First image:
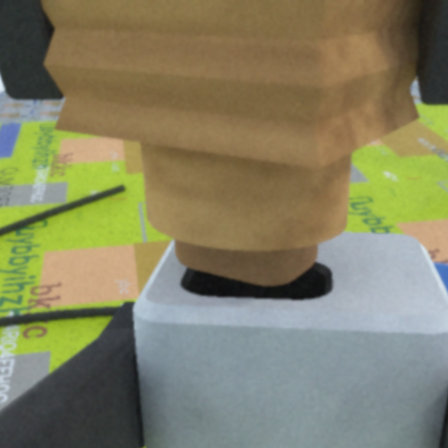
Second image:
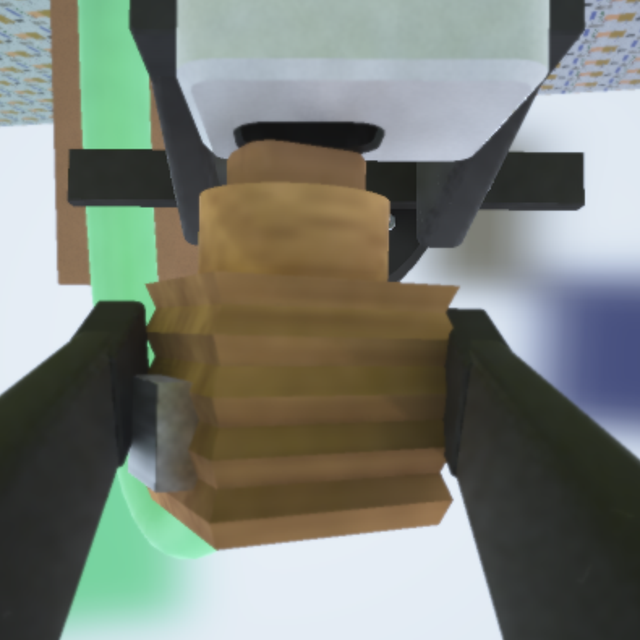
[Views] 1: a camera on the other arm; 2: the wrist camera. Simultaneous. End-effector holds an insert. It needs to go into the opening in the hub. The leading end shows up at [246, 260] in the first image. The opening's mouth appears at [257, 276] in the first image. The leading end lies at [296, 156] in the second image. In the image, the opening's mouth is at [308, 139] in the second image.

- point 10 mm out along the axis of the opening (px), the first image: [258, 212]
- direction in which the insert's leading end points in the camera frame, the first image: [0.00, 0.87, 0.50]
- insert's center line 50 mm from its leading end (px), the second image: [288, 477]
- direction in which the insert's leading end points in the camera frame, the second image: [0.02, -1.00, -0.03]
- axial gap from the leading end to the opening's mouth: 2.6 mm
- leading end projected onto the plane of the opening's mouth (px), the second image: [296, 139]
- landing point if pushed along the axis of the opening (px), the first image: [246, 276]

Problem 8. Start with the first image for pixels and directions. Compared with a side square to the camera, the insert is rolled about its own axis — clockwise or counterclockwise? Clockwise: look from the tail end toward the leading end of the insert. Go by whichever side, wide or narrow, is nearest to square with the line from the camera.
clockwise

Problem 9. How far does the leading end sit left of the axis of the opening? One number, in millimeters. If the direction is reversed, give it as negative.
1.8

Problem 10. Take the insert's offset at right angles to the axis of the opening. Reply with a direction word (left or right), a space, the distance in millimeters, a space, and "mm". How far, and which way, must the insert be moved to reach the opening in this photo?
right 1.8 mm

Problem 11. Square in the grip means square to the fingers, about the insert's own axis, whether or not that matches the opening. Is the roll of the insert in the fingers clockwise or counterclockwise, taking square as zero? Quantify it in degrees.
clockwise, 27°

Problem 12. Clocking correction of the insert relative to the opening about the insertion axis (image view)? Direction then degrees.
CCW 27 deg

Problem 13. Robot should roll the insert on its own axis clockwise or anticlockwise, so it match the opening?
anticlockwise

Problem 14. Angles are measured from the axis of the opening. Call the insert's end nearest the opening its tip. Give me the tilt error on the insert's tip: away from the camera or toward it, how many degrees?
Away from the camera, 2°

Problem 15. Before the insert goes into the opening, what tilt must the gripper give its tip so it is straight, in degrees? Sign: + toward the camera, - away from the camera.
+2°

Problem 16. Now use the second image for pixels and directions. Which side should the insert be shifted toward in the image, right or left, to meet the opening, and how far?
Right, 1.8 mm

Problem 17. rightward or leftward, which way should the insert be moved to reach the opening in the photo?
rightward
